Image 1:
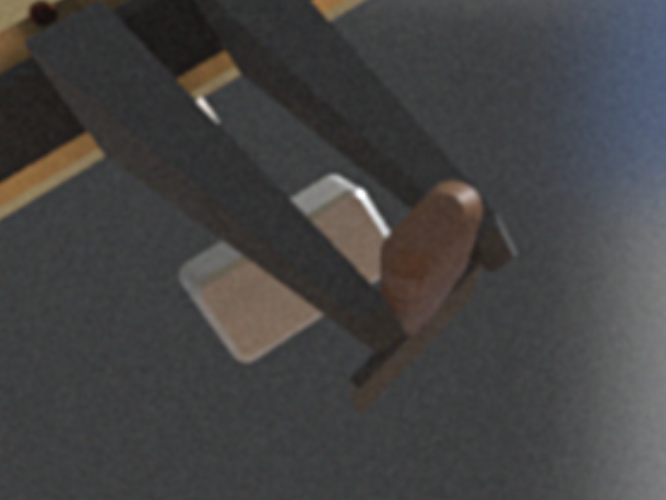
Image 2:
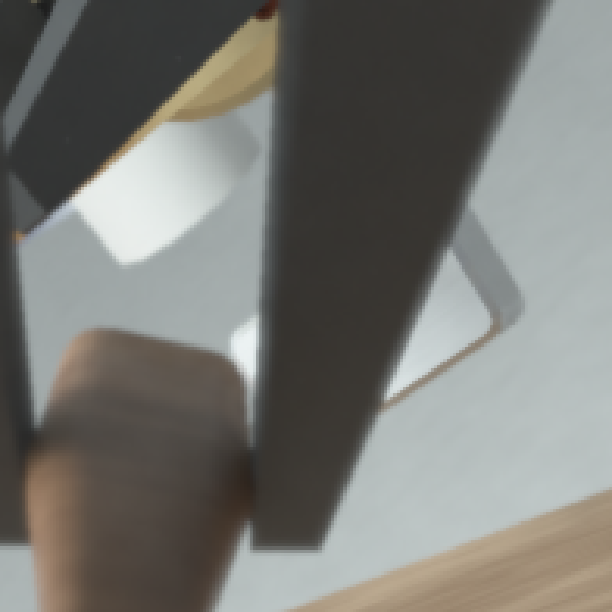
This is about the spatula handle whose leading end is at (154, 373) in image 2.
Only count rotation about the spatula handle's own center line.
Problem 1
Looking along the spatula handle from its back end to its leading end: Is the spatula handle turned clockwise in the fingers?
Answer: yes
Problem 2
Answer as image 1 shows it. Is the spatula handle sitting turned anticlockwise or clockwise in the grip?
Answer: anticlockwise
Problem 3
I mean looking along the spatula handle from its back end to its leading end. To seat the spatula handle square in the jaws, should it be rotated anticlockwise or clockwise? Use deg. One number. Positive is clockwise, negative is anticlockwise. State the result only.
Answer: -11
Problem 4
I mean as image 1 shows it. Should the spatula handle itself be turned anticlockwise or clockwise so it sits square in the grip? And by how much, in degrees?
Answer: 11 degrees clockwise
